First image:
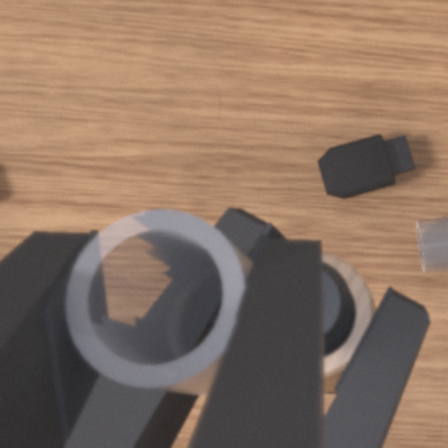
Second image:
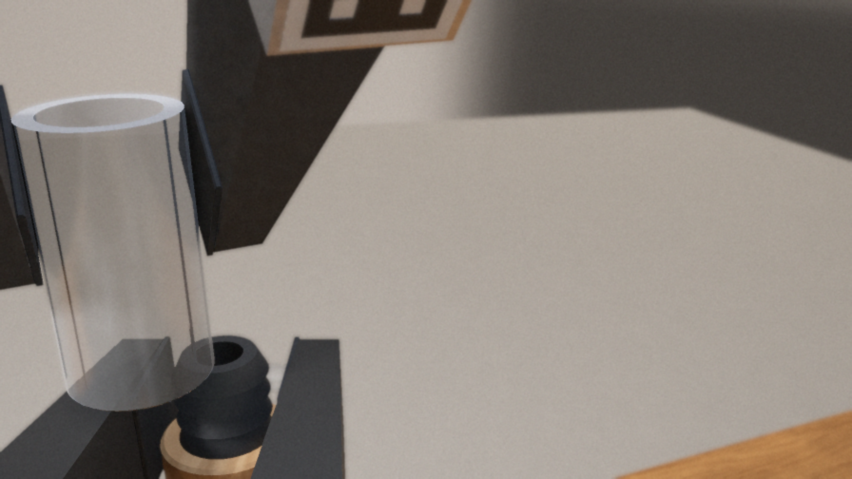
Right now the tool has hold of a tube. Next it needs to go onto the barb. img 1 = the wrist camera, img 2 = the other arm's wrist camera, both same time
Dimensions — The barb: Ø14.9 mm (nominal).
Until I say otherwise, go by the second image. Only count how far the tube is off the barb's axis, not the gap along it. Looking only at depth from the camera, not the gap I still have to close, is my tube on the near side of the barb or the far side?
It's on the near side.
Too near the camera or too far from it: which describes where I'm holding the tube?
Too near the camera.
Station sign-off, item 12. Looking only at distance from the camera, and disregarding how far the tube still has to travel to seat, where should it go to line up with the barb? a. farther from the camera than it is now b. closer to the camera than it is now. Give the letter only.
a
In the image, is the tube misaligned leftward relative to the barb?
Yes
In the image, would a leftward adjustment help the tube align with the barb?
No
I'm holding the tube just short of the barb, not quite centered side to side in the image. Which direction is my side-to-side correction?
Rightward.
